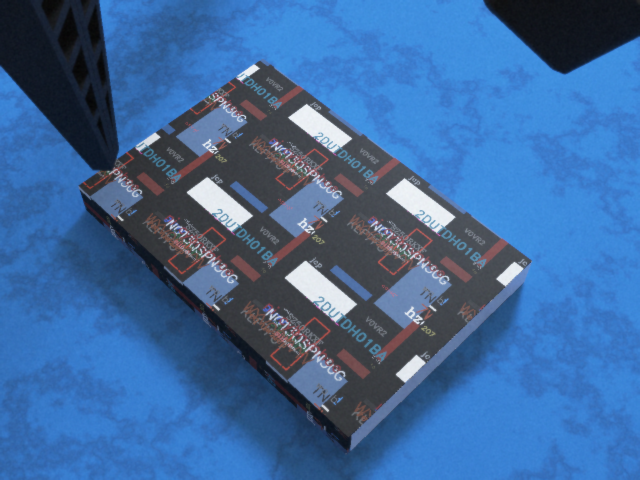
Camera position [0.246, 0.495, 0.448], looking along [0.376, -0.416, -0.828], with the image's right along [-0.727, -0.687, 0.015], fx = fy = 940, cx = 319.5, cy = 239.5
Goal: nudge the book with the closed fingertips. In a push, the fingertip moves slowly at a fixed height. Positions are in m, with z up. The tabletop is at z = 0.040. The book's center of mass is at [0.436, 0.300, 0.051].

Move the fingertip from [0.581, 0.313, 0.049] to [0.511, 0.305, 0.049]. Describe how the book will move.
It slides along with almost no turn.
